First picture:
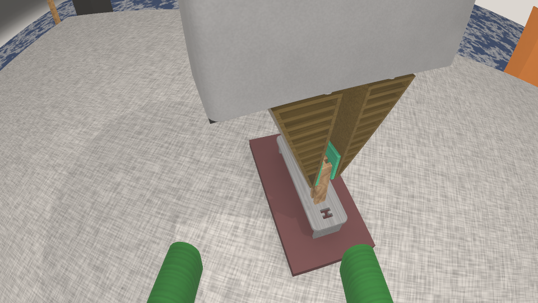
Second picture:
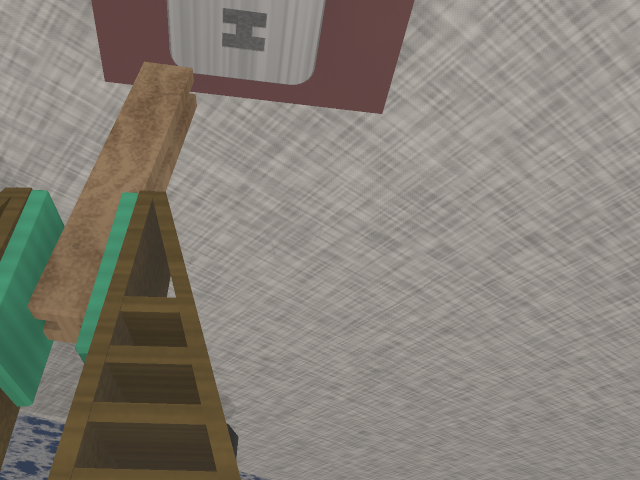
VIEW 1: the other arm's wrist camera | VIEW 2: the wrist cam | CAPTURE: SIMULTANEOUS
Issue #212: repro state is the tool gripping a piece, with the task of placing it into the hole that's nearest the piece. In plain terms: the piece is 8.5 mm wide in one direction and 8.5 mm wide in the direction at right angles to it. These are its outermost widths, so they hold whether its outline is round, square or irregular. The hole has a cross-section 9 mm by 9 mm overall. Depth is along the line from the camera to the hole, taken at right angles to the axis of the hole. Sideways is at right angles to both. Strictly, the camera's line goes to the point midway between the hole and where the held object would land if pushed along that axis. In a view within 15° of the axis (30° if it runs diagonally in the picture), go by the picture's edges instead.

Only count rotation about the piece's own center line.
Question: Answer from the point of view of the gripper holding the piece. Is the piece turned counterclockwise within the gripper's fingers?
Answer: no

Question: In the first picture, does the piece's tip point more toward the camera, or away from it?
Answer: away
